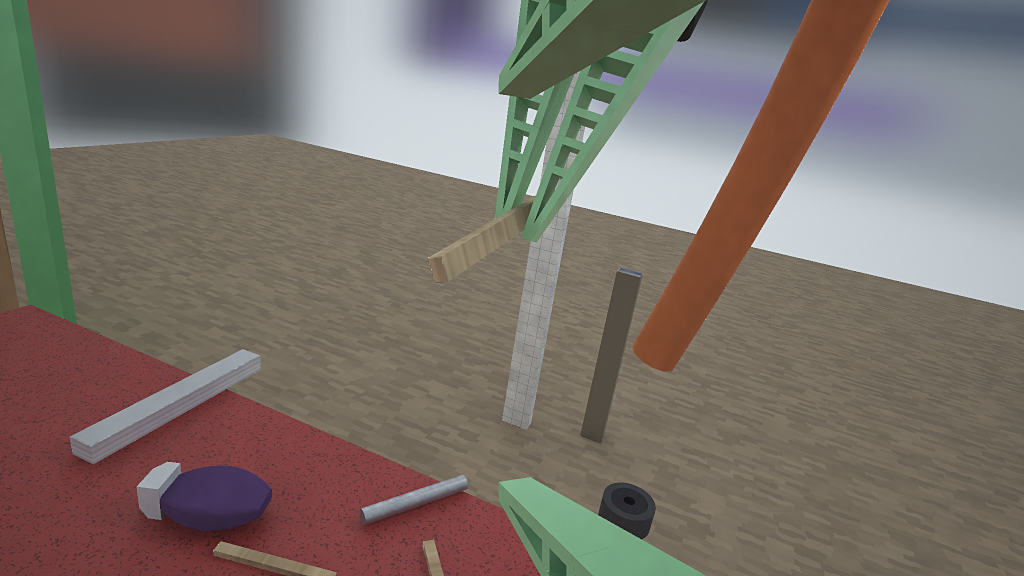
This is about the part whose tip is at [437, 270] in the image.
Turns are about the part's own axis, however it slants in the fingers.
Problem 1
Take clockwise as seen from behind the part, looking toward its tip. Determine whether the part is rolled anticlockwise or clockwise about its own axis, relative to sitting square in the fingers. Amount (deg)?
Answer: 29 degrees clockwise
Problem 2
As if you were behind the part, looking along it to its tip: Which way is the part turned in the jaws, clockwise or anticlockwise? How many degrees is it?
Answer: 29 degrees clockwise
